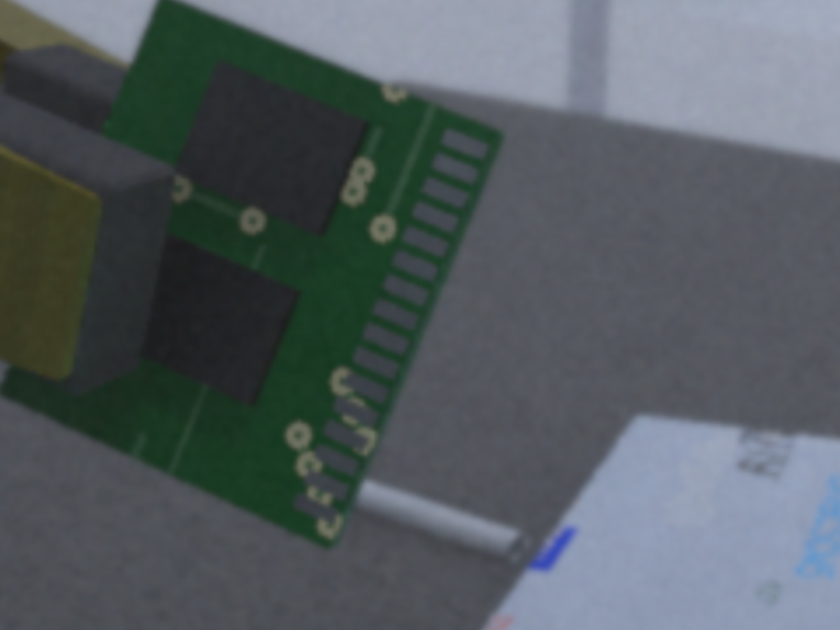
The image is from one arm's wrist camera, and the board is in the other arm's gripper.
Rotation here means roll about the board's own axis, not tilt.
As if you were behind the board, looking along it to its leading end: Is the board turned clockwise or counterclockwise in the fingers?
Counterclockwise
